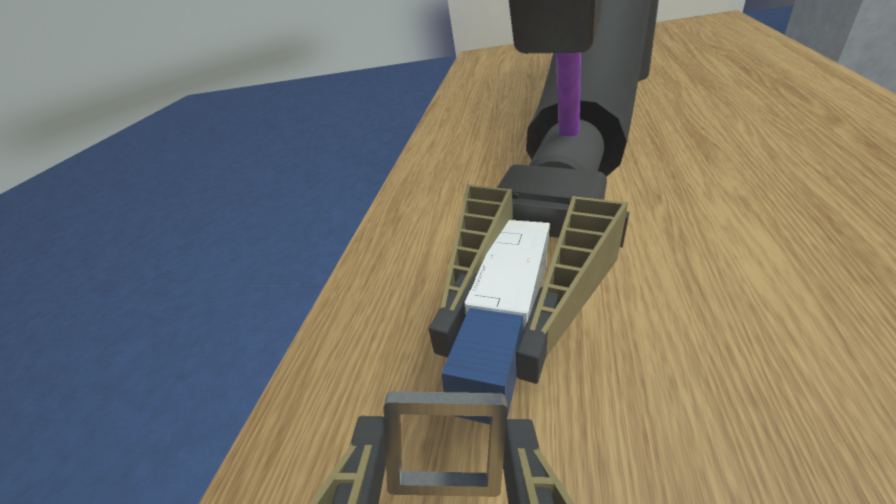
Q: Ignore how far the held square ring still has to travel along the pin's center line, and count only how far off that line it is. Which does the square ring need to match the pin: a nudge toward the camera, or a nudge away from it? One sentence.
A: It needs a nudge toward the camera.
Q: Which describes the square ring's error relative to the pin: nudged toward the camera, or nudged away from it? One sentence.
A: It's nudged away from the camera.
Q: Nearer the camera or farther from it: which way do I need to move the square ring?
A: Nearer the camera.
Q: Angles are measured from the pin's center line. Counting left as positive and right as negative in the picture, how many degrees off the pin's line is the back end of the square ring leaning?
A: -14°
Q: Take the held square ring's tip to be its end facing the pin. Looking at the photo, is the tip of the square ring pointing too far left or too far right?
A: It's pointing too far left.
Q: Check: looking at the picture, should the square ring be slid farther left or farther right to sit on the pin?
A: Farther right
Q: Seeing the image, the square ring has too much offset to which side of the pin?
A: The left
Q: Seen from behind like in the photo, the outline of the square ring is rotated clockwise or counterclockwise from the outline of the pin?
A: clockwise
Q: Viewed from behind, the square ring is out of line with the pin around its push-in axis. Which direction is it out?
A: Clockwise
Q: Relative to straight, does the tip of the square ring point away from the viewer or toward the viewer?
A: away
